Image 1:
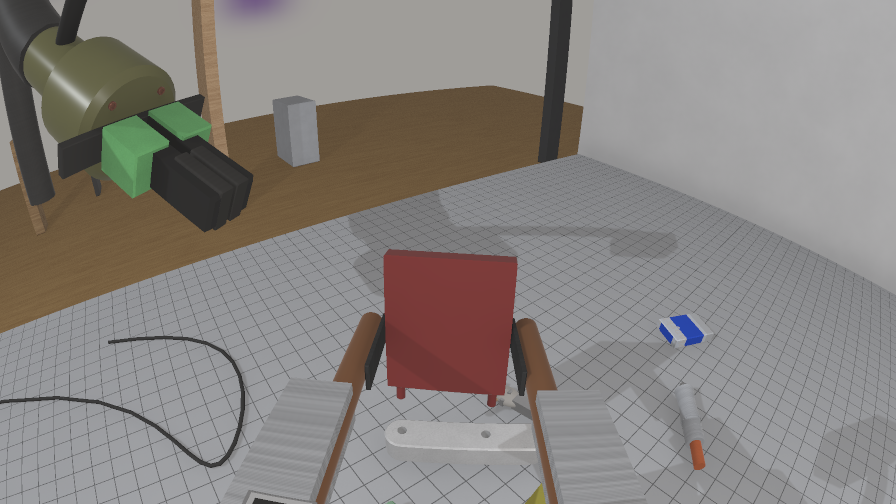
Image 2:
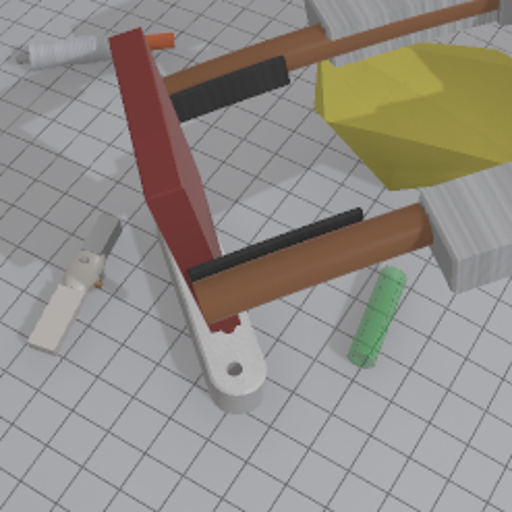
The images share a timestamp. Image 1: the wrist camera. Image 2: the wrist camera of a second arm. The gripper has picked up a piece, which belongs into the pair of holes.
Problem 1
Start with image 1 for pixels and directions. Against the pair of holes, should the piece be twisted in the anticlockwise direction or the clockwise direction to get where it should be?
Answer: anticlockwise
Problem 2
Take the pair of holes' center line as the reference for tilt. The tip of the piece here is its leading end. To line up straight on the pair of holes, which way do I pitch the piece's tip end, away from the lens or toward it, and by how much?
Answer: Away from the lens, 11.7°
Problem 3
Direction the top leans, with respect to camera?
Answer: Away from the camera.
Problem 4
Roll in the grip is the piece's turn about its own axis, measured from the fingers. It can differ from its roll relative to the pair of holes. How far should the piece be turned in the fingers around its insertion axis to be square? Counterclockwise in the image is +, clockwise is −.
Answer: 4.3°
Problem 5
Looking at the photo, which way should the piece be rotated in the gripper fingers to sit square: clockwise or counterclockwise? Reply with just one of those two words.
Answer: counterclockwise
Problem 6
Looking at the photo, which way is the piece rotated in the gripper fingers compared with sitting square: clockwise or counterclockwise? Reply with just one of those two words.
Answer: clockwise
